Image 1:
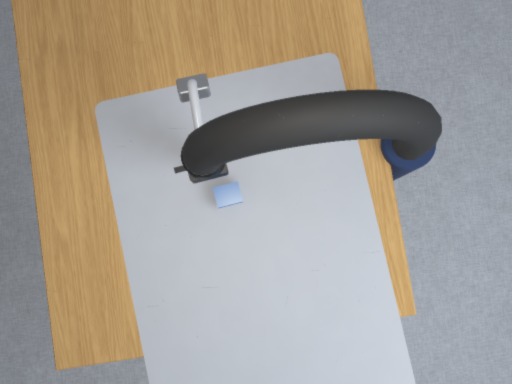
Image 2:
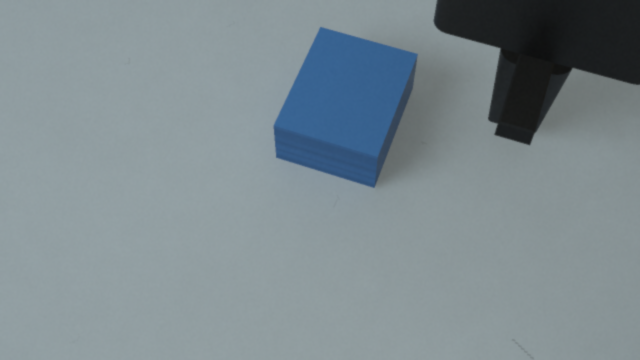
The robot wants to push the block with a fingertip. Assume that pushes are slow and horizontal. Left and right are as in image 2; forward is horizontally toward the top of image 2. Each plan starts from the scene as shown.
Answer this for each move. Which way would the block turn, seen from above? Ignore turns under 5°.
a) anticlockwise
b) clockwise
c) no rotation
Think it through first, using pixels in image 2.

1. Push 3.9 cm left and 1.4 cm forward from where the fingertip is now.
Center of mass: (346, 105)
Path: (514, 116) to (396, 82)
Looking along the push, its line passes 1.9 cm right of the center of mass.
Pushing on the right turns it counterclockwise.
Answer: a

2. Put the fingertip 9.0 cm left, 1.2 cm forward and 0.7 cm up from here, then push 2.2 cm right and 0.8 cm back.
Center of mass: (346, 105)
Path: (247, 74) to (313, 94)
The line of the push goes through the center of mass.
That leaves almost no lever to turn it.
Answer: c

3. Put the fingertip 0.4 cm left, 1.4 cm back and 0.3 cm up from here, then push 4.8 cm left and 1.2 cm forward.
Center of mass: (346, 105)
Path: (507, 146) to (359, 115)
Looking along the push, its line passes 0.1 cm left of the center of mass.
That leaves almost no lever to turn it.
Answer: c
